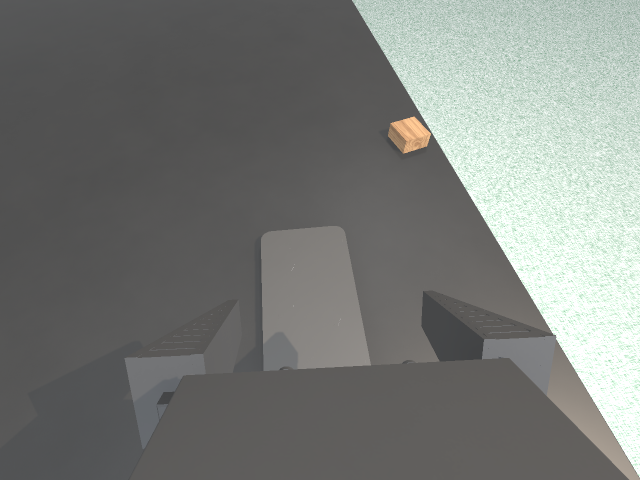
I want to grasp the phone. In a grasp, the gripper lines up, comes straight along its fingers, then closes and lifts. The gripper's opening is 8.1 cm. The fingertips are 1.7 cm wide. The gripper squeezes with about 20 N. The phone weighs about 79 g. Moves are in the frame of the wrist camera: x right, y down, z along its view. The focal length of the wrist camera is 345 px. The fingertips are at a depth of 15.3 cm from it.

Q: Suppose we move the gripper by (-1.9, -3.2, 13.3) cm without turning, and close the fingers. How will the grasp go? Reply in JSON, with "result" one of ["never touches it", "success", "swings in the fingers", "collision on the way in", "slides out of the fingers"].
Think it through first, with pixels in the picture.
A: Open fingertips: (254, 242) and (351, 239)
Their height above the table: 1.4 cm
Way in: clear.
The fingers overlap it by 0.2 cm from their tips.
Width at the pads: 7.2 cm
Once gripped, the pads press on it about 5° from head-on.
Weight: about 79 g
Center of mass: (311, 311)
The pads can hold that.
Answer: {"result": "success"}
